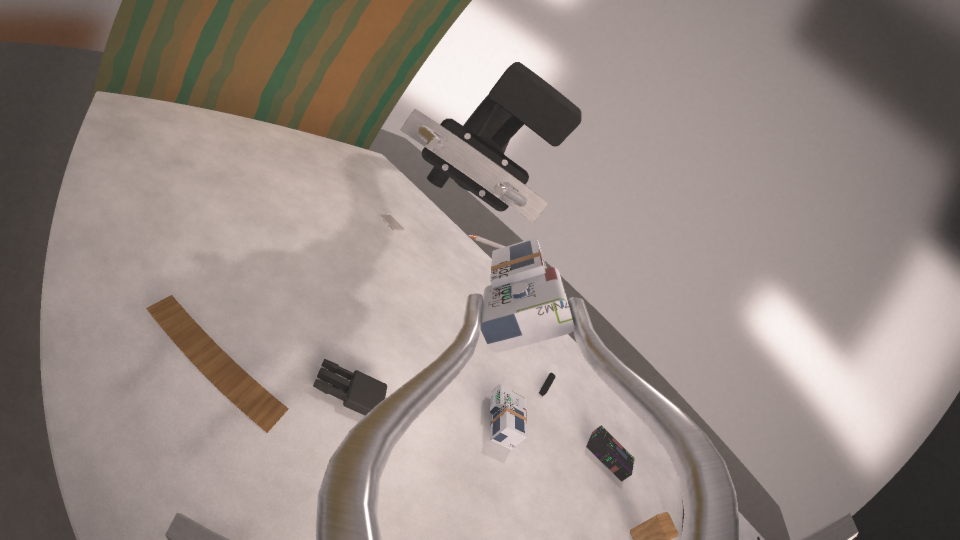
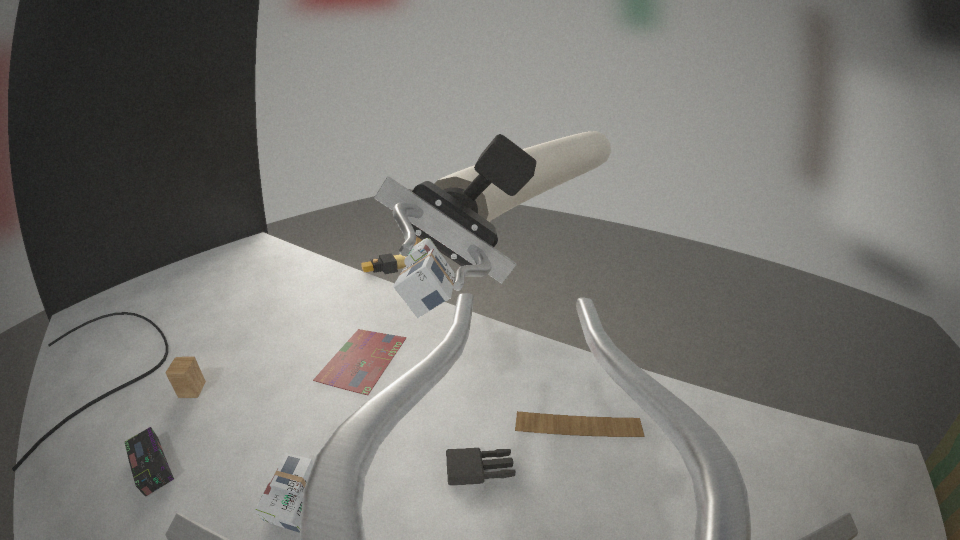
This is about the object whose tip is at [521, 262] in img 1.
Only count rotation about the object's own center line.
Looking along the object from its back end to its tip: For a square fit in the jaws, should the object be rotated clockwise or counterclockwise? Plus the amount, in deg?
Clockwise, 21°
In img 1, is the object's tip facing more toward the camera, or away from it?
Away
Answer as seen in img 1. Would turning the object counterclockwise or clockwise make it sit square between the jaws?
Clockwise
